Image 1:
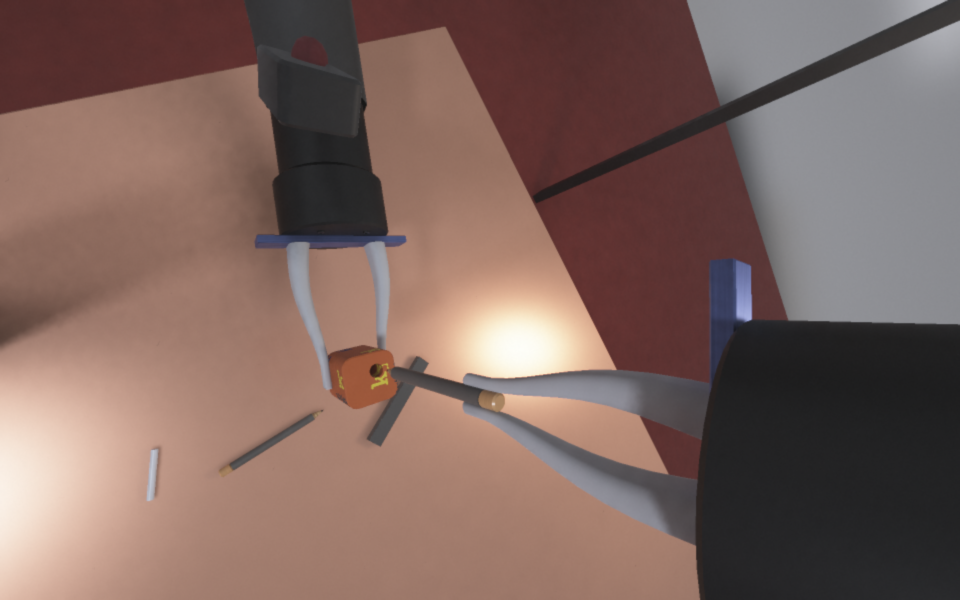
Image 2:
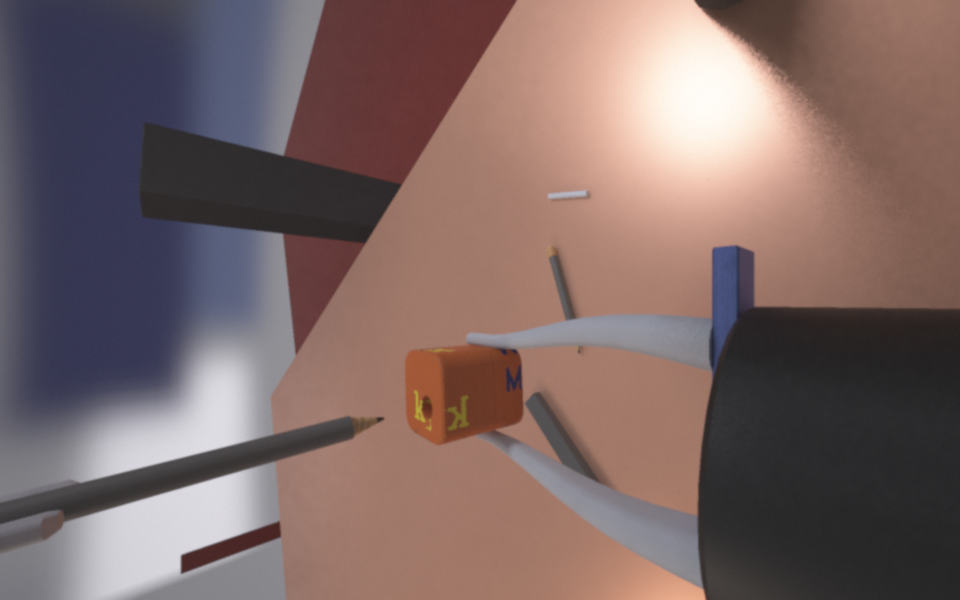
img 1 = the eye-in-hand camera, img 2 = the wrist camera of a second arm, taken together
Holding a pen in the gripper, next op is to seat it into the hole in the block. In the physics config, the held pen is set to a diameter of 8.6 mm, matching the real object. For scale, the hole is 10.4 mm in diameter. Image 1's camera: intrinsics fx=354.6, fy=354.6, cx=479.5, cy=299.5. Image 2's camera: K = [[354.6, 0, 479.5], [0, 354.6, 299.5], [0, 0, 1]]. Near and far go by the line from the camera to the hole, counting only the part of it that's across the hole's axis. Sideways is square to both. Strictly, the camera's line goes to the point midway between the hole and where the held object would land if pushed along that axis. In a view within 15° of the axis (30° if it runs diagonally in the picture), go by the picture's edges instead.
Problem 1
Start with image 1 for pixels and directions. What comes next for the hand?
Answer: Tilt the pen's tail end 4° closer to the camera, pivoting on its leading end. Shift the pen 2.7 mm down in the image and 1.8 mm farther from the camera. Then slide it straight in.
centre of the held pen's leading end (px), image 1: (387, 370)
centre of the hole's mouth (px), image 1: (376, 370)
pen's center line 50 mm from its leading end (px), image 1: (427, 381)
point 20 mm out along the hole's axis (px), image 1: (387, 374)
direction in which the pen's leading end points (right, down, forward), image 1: [-0.67, 0.01, 0.75]
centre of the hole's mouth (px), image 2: (426, 407)
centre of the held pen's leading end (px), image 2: (384, 418)
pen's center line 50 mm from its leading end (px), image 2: (230, 459)
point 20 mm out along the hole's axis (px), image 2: (382, 416)
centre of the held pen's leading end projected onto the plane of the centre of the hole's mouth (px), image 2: (430, 408)
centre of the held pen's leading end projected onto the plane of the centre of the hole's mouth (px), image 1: (375, 366)
